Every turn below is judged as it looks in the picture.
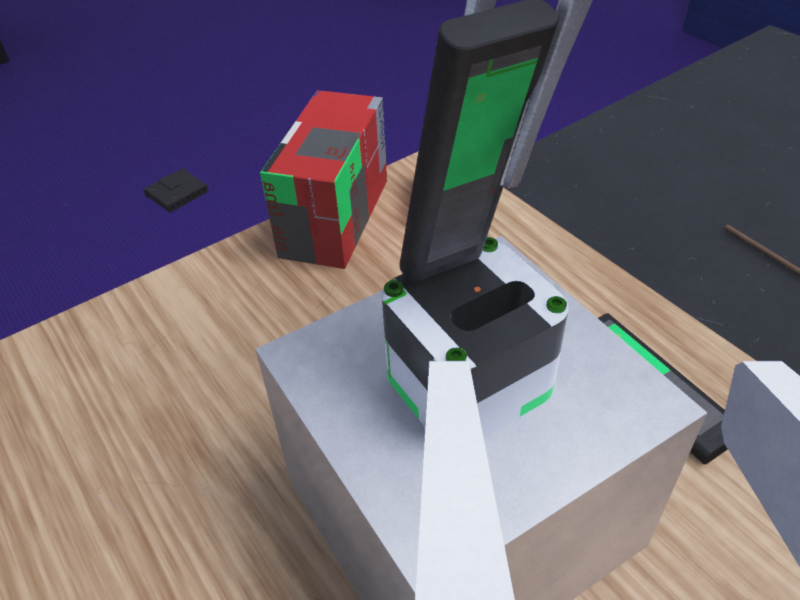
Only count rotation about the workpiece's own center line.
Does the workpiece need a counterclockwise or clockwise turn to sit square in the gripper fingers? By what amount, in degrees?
counterclockwise, 23°
